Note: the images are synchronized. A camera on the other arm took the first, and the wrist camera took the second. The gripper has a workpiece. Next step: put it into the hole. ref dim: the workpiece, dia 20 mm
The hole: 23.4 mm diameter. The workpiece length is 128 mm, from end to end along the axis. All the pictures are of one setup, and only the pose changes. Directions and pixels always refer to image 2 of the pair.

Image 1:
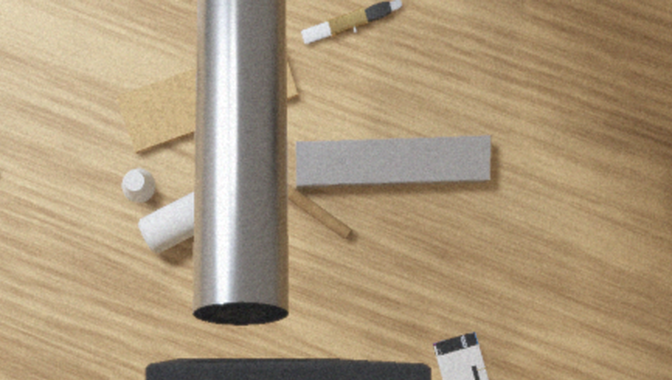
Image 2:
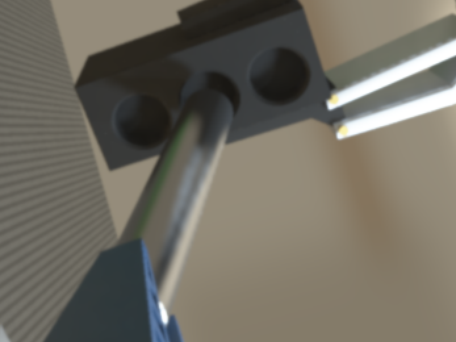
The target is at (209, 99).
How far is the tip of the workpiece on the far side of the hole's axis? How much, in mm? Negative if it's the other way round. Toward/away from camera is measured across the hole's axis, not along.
2.1
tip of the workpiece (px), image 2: (208, 111)

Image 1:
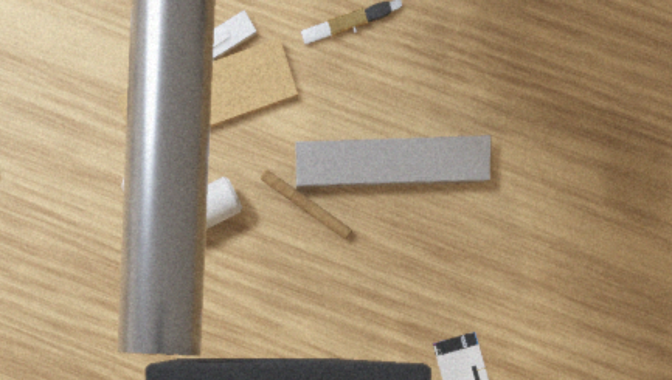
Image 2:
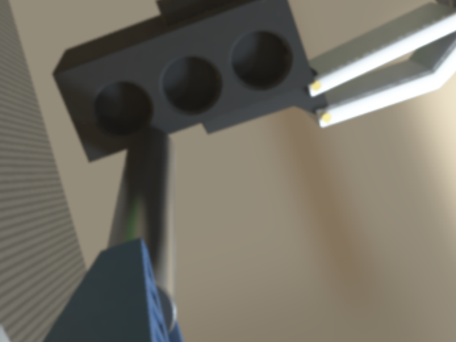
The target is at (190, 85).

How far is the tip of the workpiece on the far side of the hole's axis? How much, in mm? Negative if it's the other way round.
26.5
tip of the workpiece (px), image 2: (151, 150)

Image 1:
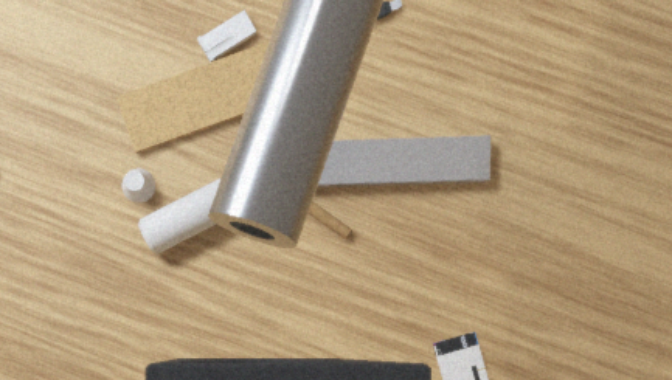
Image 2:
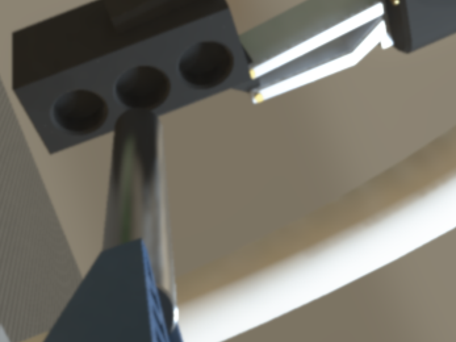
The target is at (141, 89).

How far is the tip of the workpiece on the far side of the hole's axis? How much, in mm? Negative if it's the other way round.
0.1
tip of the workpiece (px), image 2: (138, 130)

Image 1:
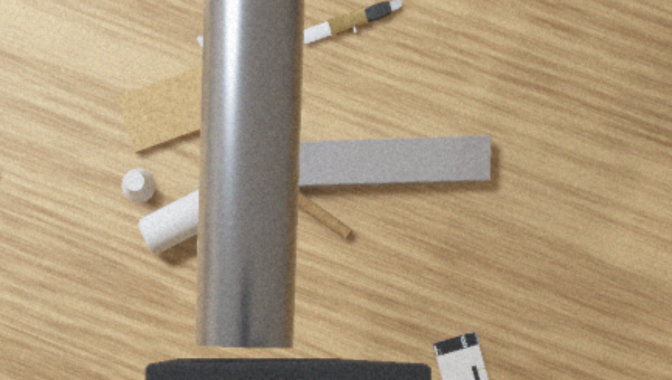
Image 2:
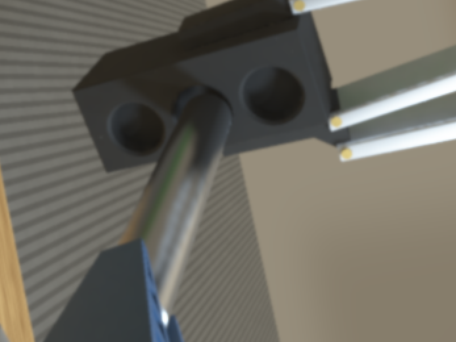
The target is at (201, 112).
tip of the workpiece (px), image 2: (207, 117)
